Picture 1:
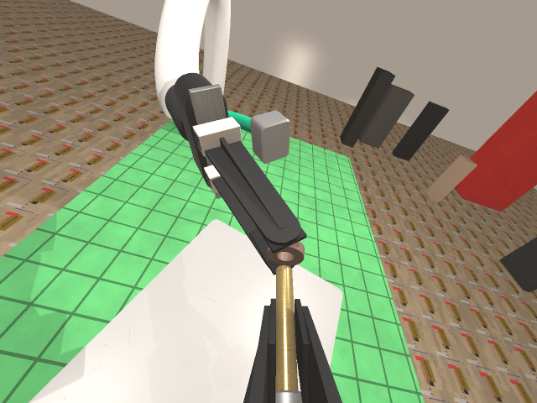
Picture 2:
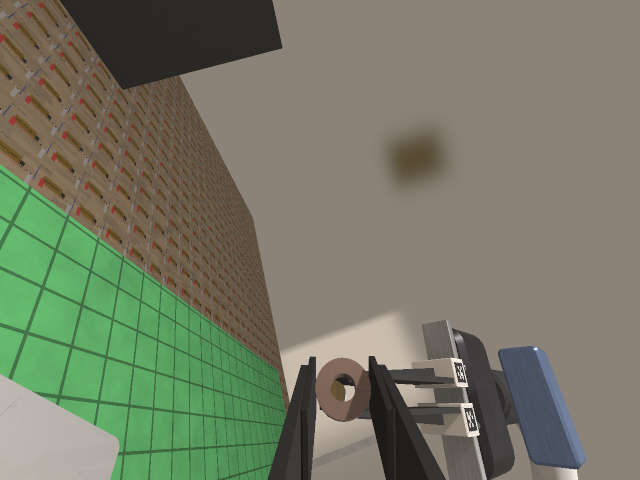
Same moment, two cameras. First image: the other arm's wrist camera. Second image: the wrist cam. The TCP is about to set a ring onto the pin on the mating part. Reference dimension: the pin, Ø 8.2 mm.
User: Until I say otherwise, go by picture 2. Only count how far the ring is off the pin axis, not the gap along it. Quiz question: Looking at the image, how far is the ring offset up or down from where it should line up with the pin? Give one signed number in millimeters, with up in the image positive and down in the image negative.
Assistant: +1 mm
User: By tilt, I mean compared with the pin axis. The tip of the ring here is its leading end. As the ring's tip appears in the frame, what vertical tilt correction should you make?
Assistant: Tip tilted up
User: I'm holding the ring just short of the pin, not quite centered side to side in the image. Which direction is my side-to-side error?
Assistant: Rightward.
